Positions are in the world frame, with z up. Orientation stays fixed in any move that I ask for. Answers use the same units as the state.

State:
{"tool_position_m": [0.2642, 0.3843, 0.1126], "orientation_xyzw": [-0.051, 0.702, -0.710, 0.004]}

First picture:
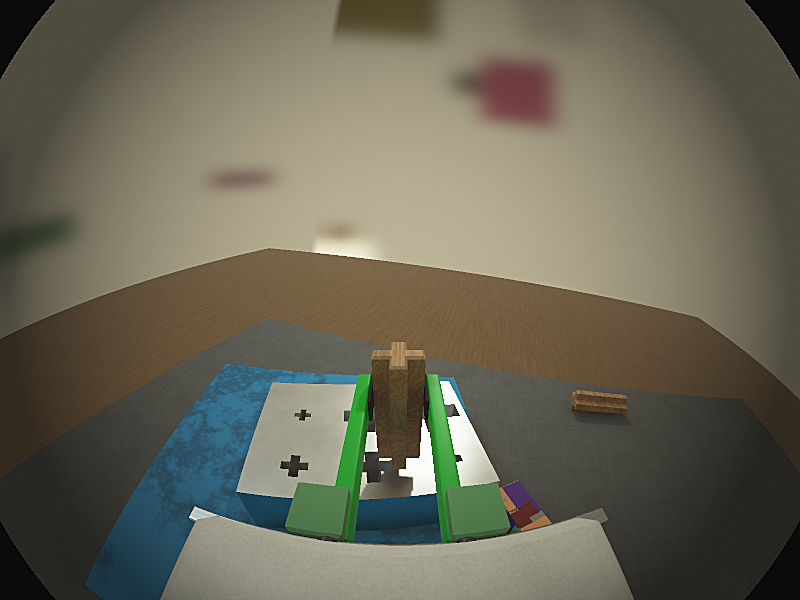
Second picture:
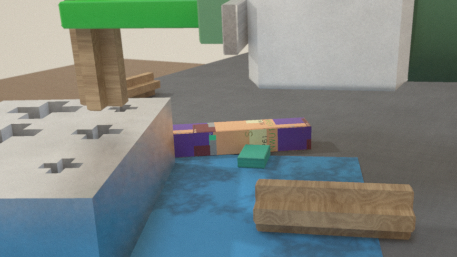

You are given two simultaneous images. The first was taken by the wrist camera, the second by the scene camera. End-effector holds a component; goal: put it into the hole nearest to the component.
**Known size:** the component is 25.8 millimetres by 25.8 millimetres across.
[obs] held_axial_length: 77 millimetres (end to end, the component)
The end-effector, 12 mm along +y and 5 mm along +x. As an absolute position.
[0.2692, 0.3963, 0.1126]
